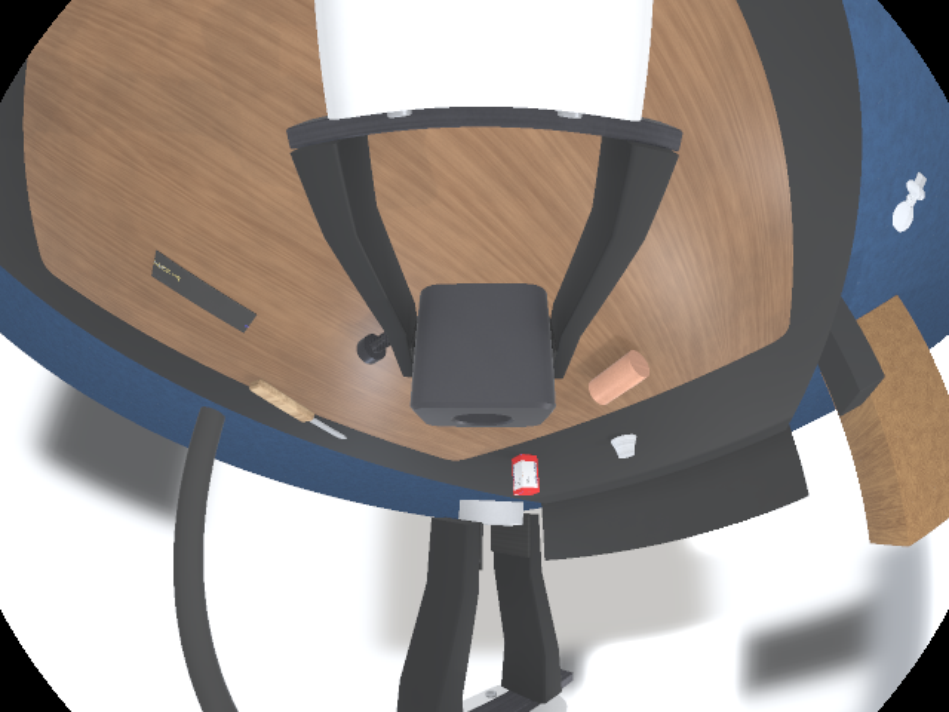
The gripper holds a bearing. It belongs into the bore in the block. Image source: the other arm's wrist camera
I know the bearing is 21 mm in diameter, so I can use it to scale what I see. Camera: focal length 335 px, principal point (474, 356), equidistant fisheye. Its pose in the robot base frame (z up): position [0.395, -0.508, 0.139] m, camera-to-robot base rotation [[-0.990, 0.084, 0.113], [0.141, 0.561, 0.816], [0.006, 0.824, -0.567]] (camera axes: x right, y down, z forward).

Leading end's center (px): (491, 501)
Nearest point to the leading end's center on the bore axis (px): (481, 500)
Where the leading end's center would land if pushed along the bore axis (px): (492, 418)

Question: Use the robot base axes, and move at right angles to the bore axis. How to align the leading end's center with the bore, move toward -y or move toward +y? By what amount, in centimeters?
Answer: Hard to tell from this view: probably between 0.40 cm -y and 0.70 cm +y. A closer look or another angle would help.
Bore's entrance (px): (482, 420)

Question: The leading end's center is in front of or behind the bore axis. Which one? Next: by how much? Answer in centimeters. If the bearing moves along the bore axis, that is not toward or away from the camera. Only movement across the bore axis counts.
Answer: Unclear from this view: probably between 1.40 cm in front and 0.10 cm in front. I'd look again from closer, or from another side.

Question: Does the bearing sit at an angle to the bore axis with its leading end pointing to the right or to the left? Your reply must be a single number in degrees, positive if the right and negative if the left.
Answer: 3

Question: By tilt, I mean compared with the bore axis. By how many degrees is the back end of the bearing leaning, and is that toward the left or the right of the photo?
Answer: 3°, toward the left.

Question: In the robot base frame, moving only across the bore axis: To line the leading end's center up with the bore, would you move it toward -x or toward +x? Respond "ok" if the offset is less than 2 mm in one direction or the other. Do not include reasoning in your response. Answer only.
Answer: +x
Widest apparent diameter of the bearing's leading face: 64 px
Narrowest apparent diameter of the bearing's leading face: 2 px

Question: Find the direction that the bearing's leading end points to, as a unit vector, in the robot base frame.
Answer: [-0.09, -0.14, -0.99]
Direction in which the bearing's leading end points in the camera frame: [0.06, -0.90, 0.44]
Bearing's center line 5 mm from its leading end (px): (491, 516)
